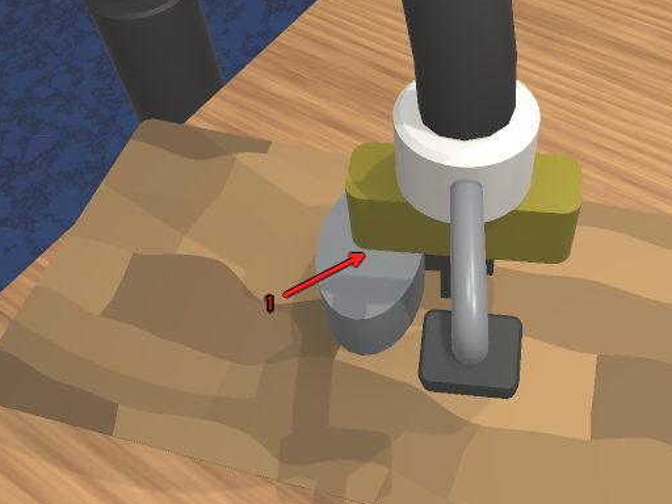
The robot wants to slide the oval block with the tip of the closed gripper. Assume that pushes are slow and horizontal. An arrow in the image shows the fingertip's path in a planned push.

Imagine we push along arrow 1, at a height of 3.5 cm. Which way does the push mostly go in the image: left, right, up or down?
right

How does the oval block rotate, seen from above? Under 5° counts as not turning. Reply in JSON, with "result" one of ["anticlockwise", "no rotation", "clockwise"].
{"result": "no rotation"}
